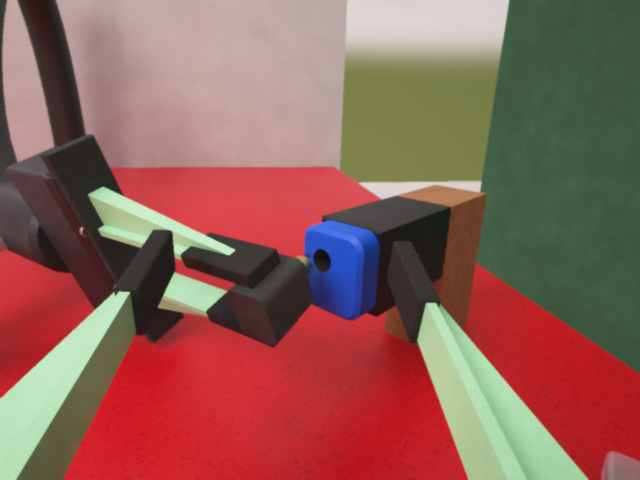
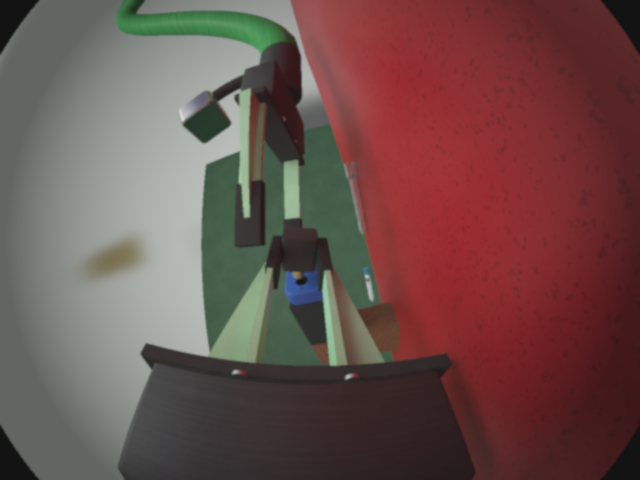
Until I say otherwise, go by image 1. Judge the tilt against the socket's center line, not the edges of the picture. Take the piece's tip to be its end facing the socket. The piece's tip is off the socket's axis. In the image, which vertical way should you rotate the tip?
Down
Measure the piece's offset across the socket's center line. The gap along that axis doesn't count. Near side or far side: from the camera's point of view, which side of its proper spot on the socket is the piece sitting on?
Far side
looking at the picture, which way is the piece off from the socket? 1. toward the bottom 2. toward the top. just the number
2
